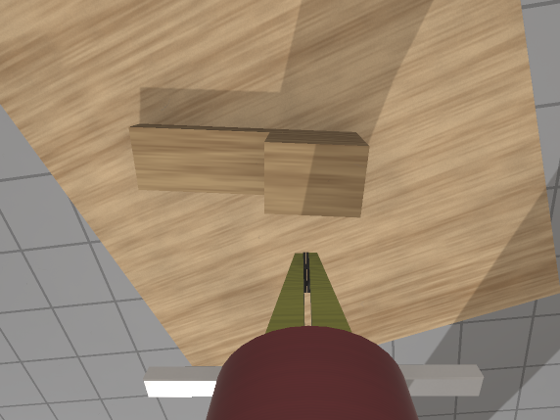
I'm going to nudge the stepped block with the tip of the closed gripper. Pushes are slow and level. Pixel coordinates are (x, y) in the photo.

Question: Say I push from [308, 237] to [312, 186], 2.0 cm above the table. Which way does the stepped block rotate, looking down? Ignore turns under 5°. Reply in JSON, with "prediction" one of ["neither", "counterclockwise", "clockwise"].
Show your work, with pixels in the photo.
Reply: In the photo, it goes mostly up.
The center of mass is at [274, 166].
The push's line passes right of the center of mass.
Pushing up, right of the center of mass, turns it counterclockwise.
Answer: {"prediction": "counterclockwise"}
